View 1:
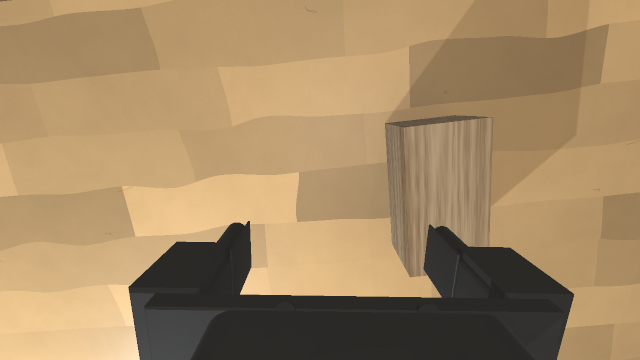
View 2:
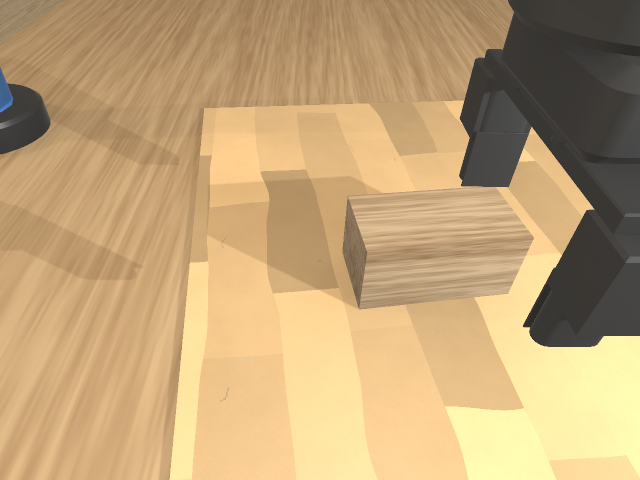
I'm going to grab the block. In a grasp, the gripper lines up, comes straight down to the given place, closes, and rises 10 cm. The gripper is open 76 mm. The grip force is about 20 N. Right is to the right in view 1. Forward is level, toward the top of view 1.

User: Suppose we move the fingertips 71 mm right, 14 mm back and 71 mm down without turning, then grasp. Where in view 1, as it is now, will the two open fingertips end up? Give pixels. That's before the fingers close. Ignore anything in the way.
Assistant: [379, 214] and [489, 216]

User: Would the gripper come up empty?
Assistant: No.

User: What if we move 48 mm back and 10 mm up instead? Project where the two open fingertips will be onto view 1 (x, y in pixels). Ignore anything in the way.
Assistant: [252, 353] and [424, 355]

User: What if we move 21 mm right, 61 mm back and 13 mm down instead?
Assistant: [302, 339] and [445, 341]

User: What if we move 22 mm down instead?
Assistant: [261, 223] and [409, 226]

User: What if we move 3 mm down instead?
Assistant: [252, 240] and [423, 243]

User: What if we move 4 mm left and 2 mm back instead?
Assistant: [242, 249] and [416, 252]

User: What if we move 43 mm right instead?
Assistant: [349, 243] and [523, 246]

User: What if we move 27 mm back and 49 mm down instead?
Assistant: [271, 248] and [393, 250]

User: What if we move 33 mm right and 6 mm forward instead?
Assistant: [327, 229] and [503, 233]
